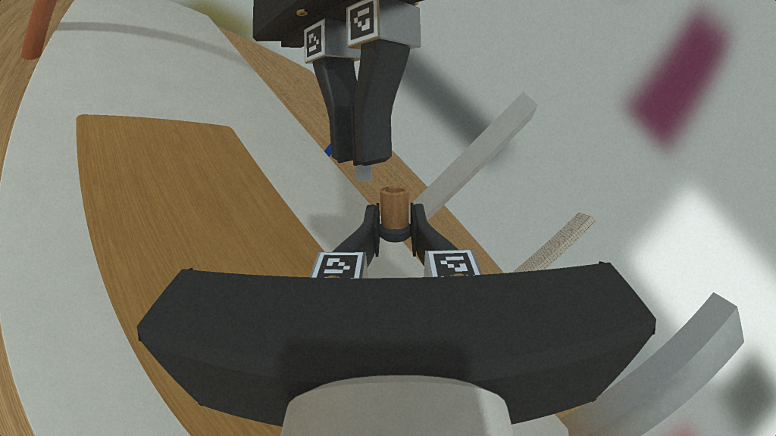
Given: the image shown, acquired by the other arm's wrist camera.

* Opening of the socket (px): [394, 189]
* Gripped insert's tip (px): [362, 180]
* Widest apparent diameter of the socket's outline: 18 px
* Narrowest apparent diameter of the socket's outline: 5 px
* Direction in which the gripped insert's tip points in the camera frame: [-0.07, 0.96, 0.29]
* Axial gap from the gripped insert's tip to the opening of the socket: 7.1 mm
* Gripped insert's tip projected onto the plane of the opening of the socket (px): [363, 196]
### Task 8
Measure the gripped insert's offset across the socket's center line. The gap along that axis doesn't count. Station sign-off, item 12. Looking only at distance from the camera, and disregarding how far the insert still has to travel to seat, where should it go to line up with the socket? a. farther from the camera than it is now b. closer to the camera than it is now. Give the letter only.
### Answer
a
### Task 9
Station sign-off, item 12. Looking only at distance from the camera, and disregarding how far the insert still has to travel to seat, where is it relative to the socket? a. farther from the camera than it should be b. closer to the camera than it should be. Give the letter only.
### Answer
b
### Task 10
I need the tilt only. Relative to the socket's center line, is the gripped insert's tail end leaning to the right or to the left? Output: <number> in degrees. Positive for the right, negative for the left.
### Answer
5.9
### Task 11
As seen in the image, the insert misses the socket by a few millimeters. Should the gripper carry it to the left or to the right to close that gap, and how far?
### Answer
To the right, 13.9 mm
